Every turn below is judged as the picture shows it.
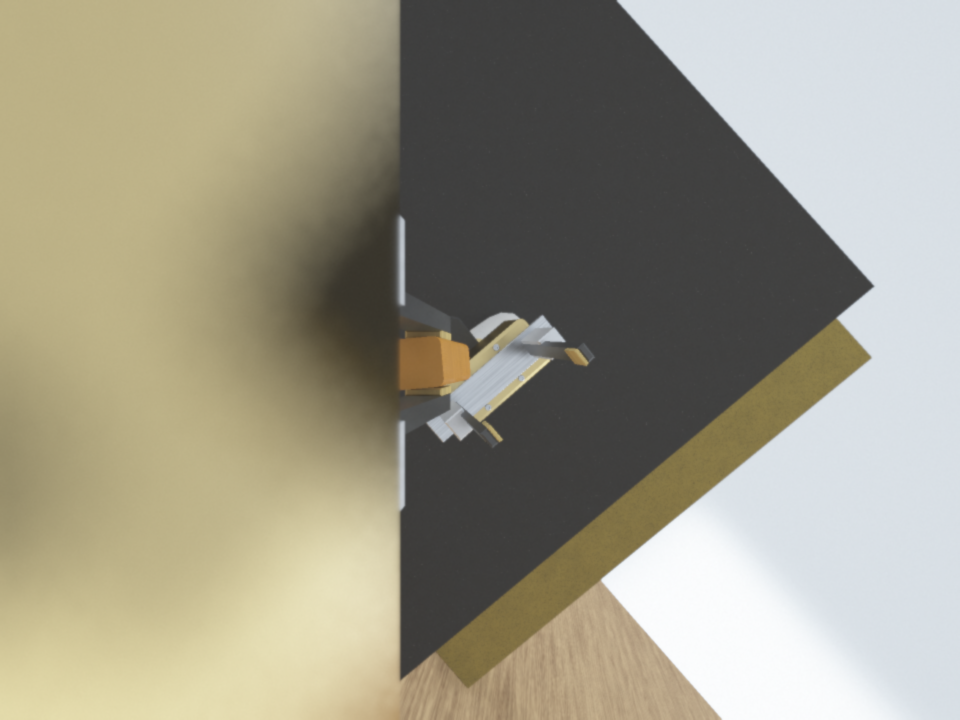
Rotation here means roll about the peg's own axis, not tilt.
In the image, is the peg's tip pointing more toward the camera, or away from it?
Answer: away
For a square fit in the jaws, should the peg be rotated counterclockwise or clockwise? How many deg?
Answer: 5 degrees clockwise
